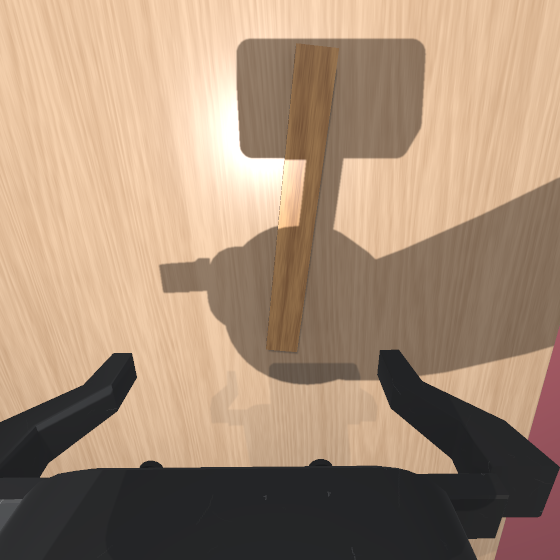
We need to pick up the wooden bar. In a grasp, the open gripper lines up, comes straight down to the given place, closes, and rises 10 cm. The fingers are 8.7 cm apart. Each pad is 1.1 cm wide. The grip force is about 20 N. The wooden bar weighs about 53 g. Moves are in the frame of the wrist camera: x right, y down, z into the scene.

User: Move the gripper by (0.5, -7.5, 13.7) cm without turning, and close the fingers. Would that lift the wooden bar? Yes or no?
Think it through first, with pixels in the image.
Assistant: Open fingertips: (216, 219) and (334, 217)
Their height above the table: 0.4 cm
Way in: clear.
The fingers overlap it by 1.2 cm from their tips.
Width at the pads: 2.4 cm
Once gripped, the pads press on it head-on.
Weight: about 53 g
Center of mass: (296, 220), 0.1 cm horizontally from the middle of where it's gripped
The pads can hold that.
Answer: Yes
